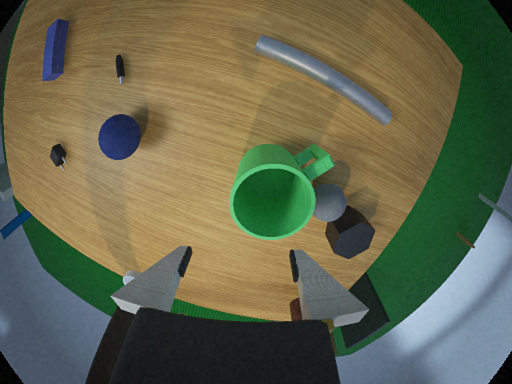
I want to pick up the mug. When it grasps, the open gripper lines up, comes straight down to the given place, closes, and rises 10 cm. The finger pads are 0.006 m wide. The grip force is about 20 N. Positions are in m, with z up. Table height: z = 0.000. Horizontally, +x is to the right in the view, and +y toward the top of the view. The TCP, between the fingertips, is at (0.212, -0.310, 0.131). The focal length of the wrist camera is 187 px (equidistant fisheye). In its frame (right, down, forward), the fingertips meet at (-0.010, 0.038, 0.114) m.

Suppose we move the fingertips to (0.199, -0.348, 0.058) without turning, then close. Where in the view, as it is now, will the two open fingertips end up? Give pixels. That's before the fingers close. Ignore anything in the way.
(205, 229) and (263, 231)

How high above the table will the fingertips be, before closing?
0.058 m

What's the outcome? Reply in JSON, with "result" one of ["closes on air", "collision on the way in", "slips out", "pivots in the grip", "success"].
{"result": "closes on air"}

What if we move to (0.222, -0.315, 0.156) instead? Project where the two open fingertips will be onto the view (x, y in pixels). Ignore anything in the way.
(199, 285) and (310, 287)

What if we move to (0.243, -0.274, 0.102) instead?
(239, 181) and (330, 183)
